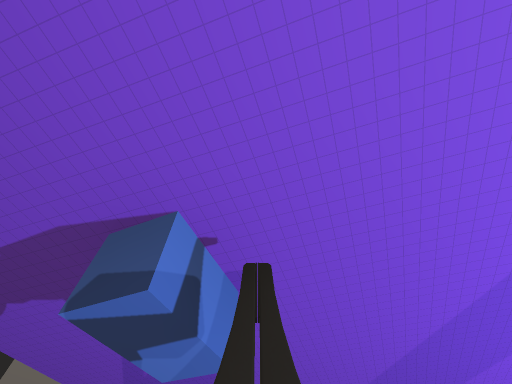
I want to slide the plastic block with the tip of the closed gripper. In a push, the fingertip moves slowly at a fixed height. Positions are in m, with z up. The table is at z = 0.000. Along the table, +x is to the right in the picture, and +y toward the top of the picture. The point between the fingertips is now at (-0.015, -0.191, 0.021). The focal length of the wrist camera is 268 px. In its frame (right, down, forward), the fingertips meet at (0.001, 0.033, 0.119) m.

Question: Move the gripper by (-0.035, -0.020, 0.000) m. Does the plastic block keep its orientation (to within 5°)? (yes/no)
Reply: yes
